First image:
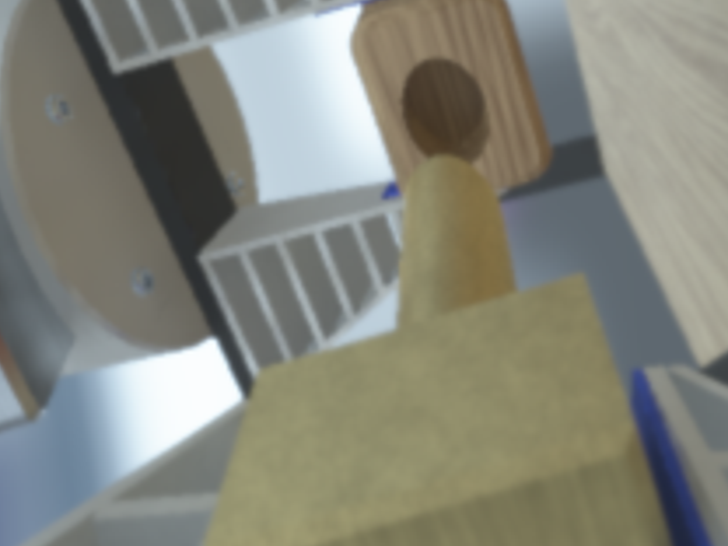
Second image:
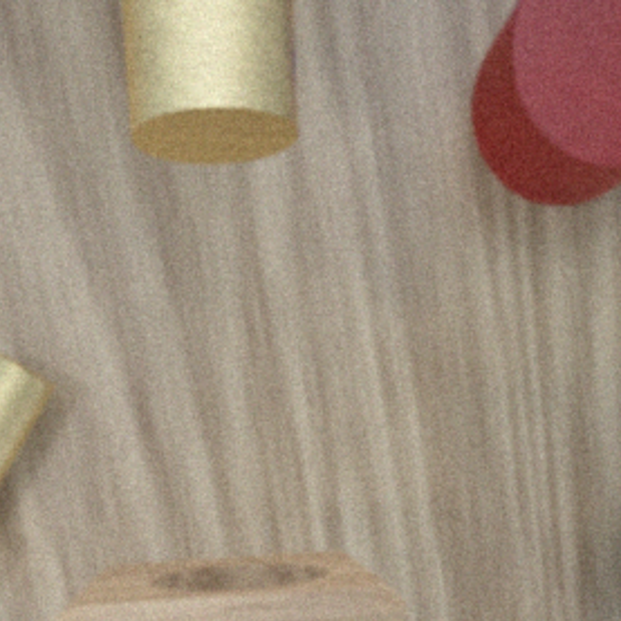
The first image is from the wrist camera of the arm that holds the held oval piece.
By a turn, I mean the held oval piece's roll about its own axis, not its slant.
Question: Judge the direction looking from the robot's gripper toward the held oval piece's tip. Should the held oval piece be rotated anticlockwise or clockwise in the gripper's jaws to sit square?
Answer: Clockwise
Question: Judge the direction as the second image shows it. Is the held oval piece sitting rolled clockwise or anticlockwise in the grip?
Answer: Clockwise
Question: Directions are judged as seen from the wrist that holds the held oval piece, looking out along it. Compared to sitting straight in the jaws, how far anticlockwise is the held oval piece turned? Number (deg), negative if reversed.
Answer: +14
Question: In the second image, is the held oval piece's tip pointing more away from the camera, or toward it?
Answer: Toward
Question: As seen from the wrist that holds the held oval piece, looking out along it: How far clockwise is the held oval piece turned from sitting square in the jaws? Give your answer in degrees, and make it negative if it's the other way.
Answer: -14
